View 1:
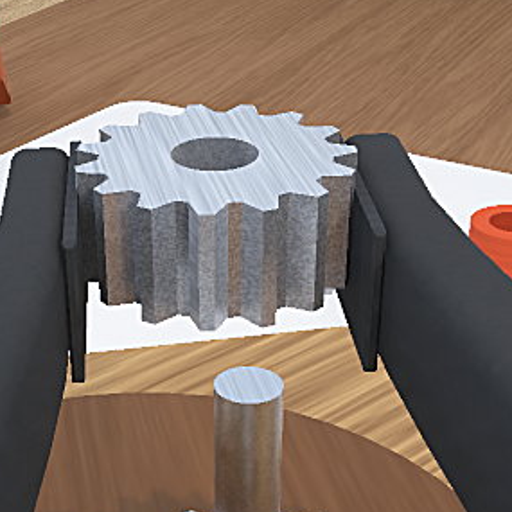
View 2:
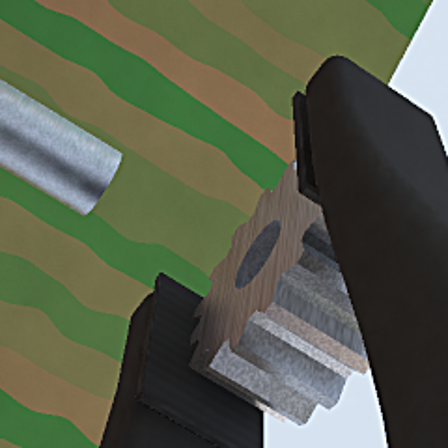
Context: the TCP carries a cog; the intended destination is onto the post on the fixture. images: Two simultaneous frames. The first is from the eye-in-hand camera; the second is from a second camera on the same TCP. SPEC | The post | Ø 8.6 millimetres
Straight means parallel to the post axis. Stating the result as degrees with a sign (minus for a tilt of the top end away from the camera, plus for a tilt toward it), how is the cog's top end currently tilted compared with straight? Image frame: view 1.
+2°

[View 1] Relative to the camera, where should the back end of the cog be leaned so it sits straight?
Away from the camera

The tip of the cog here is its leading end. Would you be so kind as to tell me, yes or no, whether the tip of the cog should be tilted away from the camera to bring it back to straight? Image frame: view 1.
No

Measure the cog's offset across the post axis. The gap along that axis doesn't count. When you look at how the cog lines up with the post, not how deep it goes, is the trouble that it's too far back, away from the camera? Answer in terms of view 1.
No

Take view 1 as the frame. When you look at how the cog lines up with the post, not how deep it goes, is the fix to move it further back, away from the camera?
Yes

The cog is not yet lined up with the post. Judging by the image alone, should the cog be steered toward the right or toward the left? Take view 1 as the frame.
Toward the right
